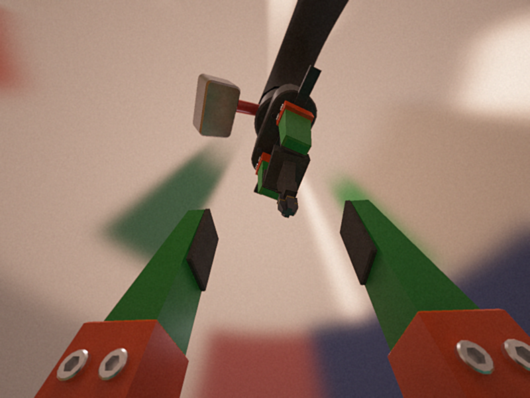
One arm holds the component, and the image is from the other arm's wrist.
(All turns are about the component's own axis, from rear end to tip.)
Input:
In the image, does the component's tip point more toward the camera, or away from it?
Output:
toward

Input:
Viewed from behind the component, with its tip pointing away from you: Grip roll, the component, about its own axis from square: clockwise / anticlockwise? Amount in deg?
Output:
8 deg clockwise

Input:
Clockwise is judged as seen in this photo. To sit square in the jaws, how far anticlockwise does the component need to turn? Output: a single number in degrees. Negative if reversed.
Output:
-8
